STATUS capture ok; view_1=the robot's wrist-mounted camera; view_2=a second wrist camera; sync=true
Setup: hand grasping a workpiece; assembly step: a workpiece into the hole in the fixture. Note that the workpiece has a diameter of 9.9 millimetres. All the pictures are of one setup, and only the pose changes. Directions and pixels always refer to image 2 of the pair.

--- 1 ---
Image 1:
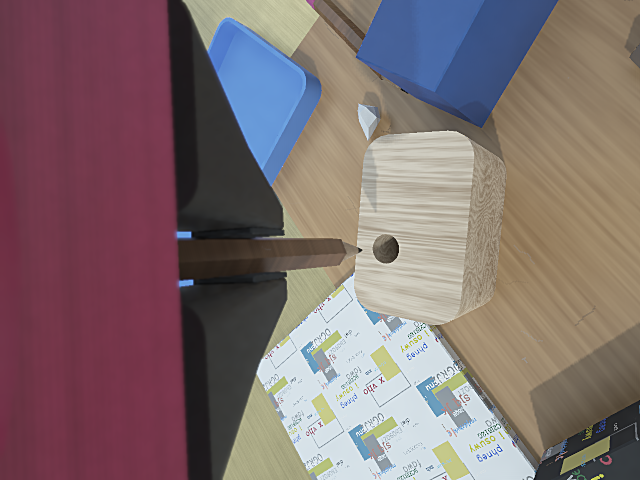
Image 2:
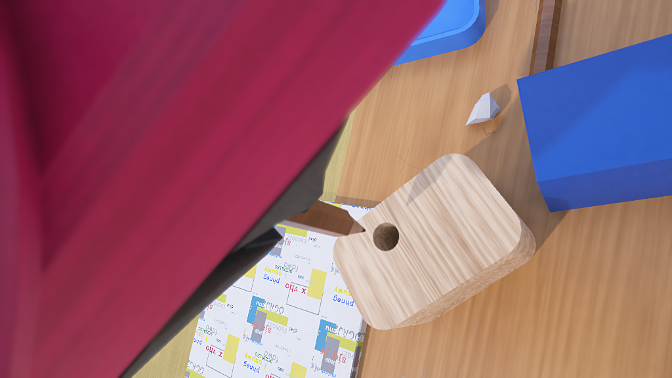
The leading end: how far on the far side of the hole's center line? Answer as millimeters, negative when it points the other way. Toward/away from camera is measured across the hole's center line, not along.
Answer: 0

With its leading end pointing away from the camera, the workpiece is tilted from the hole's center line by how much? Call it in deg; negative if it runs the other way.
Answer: 0

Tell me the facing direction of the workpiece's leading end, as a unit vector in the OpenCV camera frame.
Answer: [0.51, 0.22, 0.83]

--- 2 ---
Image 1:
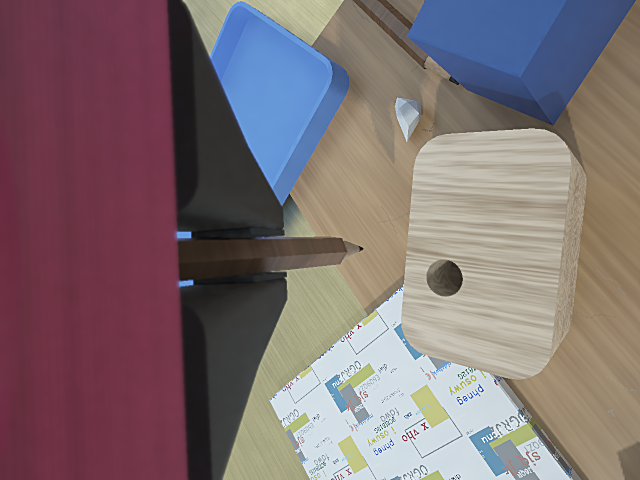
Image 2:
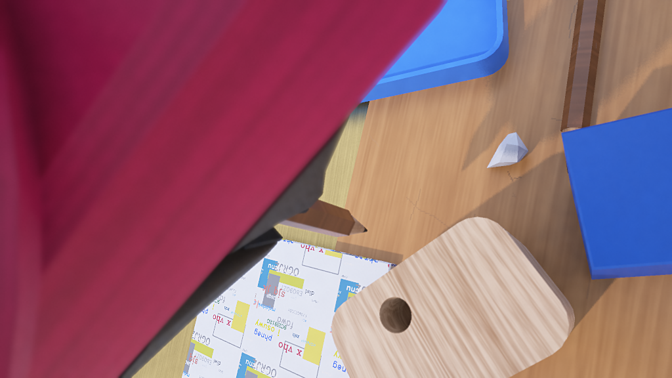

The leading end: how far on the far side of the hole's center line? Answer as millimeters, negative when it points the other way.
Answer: 15

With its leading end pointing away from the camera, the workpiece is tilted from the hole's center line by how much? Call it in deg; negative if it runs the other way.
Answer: 0

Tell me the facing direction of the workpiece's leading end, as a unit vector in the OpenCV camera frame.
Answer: [0.52, 0.22, 0.82]

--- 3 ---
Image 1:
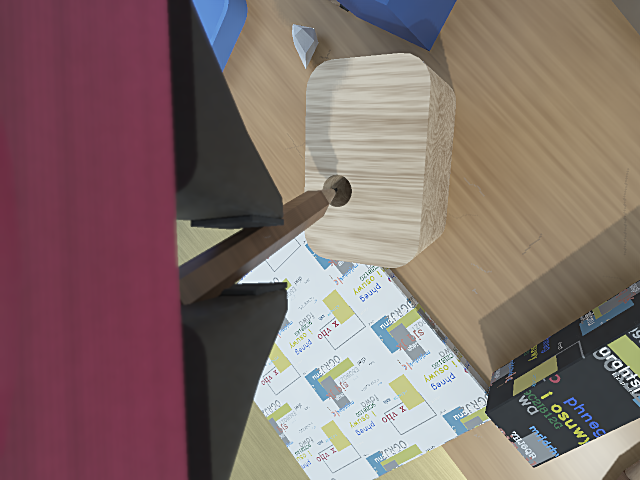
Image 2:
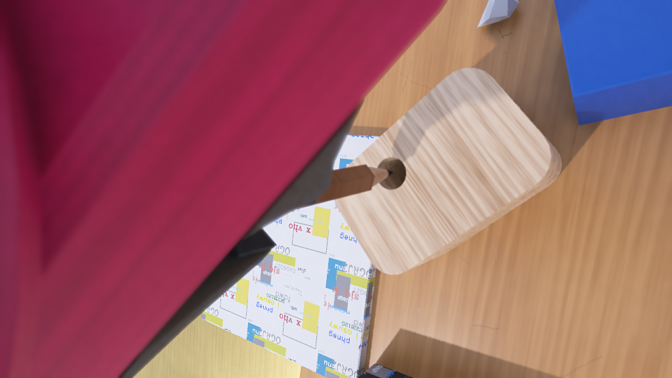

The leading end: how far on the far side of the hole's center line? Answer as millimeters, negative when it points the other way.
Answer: 0

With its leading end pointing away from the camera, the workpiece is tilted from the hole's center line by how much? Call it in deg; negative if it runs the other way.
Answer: -8

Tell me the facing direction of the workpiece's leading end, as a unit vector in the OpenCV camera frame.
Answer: [0.65, -0.15, 0.75]

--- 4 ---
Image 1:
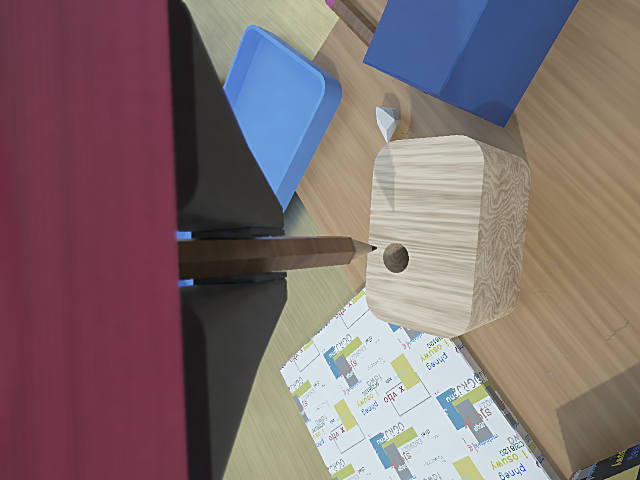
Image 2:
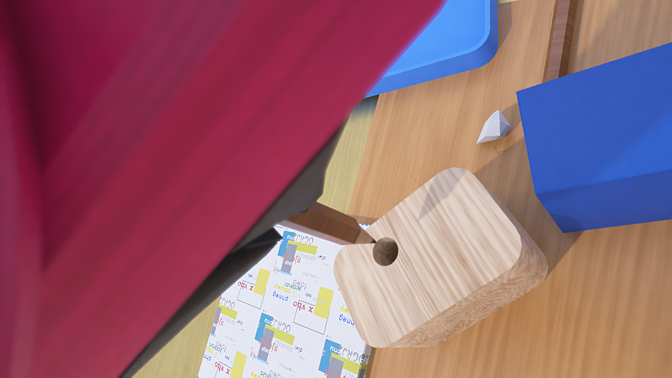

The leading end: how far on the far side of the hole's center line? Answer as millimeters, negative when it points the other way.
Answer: -5

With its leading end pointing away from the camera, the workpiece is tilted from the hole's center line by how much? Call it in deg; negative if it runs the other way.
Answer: 0

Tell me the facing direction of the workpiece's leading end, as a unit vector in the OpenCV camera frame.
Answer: [0.58, 0.29, 0.76]
